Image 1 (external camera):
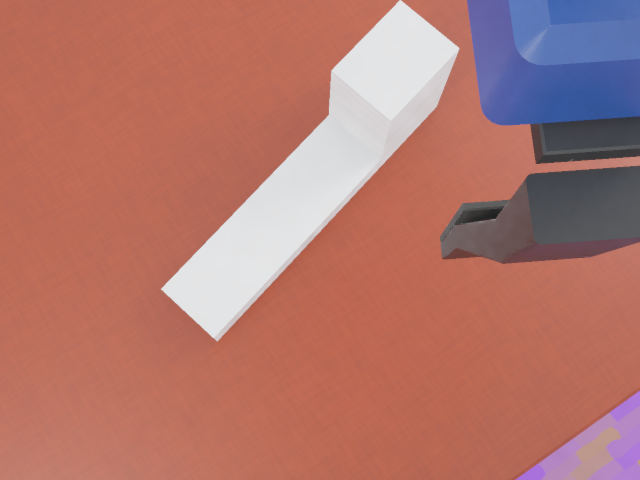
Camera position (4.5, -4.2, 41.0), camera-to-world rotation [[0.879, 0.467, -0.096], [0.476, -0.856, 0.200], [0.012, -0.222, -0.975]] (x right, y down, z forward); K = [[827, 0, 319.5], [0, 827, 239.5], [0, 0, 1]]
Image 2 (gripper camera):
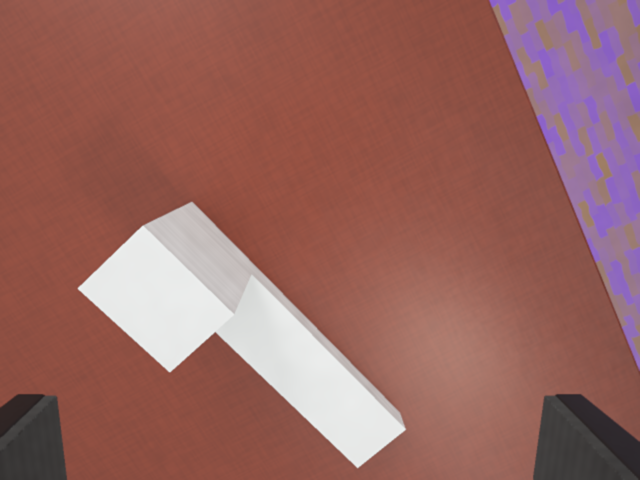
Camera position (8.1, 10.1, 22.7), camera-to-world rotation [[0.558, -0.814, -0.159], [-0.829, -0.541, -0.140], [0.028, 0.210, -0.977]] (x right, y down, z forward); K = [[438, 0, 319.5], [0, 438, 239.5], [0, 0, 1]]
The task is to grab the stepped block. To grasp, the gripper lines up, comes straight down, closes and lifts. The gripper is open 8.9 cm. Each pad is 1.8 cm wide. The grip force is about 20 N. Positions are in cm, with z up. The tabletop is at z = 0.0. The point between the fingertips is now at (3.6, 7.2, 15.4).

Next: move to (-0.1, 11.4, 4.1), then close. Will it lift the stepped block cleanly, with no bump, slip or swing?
Yes

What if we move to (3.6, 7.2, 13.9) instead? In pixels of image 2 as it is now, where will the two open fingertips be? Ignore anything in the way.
(101, 393) and (502, 393)

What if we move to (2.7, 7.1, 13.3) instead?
(100, 412) and (473, 411)
